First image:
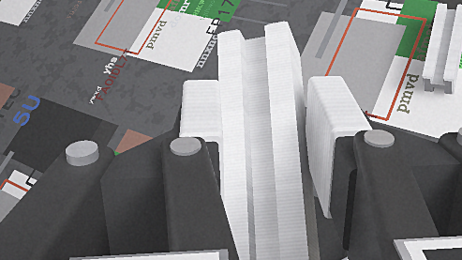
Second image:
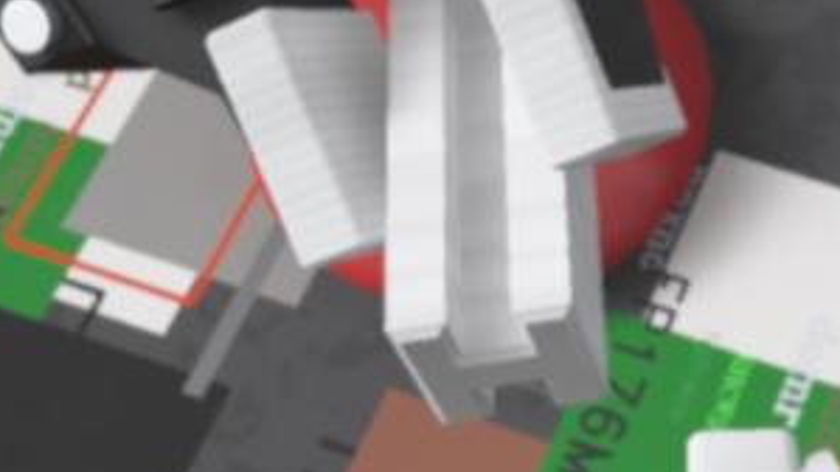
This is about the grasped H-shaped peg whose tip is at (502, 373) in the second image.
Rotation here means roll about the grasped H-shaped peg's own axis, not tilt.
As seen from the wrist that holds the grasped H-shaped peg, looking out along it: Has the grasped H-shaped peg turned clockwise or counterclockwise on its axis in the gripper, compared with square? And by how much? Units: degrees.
Counterclockwise, 18.0°
